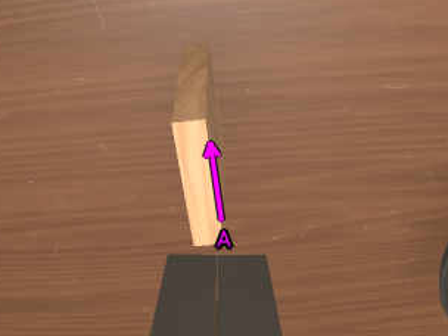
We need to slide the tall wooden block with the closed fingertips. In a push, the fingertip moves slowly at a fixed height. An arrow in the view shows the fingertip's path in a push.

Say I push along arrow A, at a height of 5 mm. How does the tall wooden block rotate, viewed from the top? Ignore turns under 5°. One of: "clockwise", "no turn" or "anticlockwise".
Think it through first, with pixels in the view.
The push goes from [221, 219] to [210, 143].
In the view, it goes mostly up.
The center of mass is at [202, 136]. Projected to the push's height, it's at [204, 101].
The push's line passes through the center of mass.
Pushing up, through the center of mass, slides it with almost no turn.
Answer: no turn
